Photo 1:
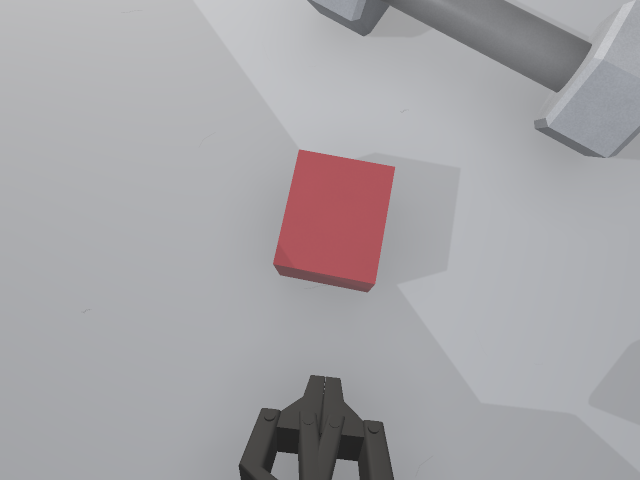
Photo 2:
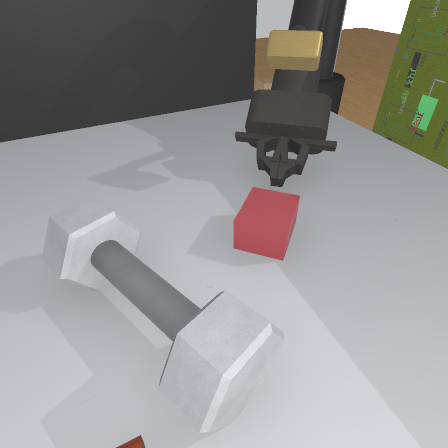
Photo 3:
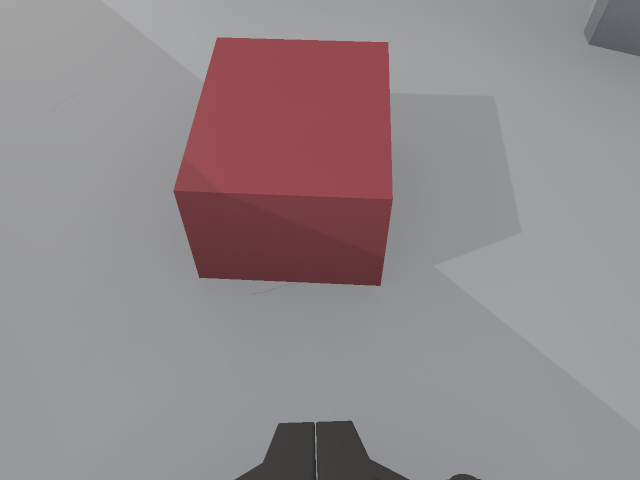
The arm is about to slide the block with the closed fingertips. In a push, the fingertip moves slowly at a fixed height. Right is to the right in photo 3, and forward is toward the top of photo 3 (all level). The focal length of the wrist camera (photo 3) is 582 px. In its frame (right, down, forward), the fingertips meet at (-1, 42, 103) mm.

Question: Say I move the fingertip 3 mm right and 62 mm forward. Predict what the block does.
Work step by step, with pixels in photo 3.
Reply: The push goes from (316, 476) to (328, 211).
In photo 3, it goes mostly up.
The center of mass is at (296, 157). Projected to the push's height, it's at (296, 172).
The push's line passes right of the center of mass.
Pushing up, right of the center of mass, turns it counterclockwise.
Answer: It slides, and turns counterclockwise by about 10° (seen from above).
